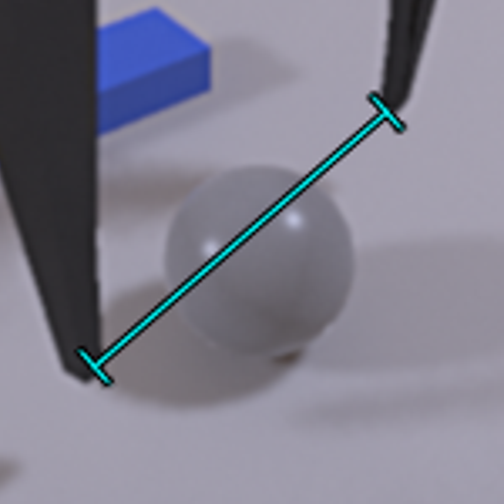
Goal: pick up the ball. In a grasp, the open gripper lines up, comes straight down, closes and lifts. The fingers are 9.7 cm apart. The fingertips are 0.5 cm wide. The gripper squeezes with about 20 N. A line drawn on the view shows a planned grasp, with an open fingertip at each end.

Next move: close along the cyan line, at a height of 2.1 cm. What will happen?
It's held firmly, and lifts cleanly.
